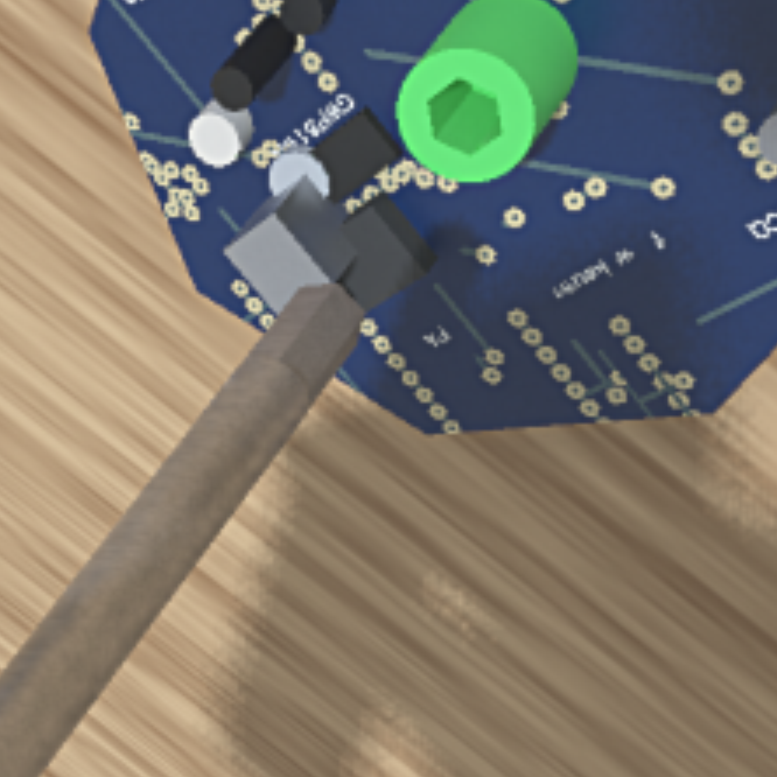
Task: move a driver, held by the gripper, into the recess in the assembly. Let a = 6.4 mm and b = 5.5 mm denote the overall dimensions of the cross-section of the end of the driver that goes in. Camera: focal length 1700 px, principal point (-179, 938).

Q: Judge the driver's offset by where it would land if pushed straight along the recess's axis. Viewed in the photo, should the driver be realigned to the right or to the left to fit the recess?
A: Left
